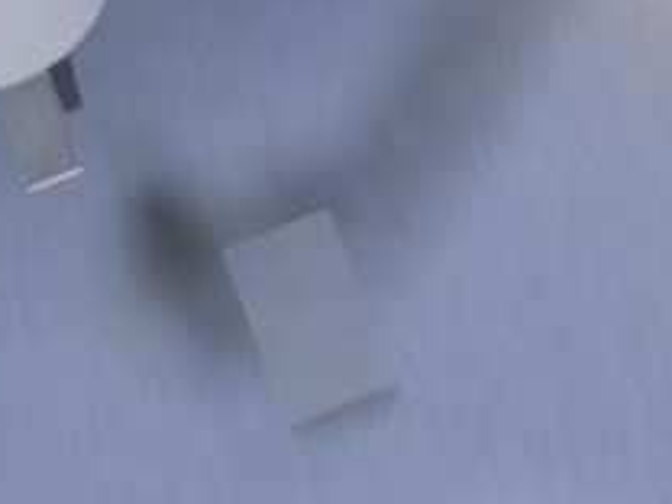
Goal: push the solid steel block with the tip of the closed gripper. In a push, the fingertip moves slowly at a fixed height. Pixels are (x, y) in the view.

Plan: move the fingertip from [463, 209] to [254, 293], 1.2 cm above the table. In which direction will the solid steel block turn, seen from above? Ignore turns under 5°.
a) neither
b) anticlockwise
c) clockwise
b
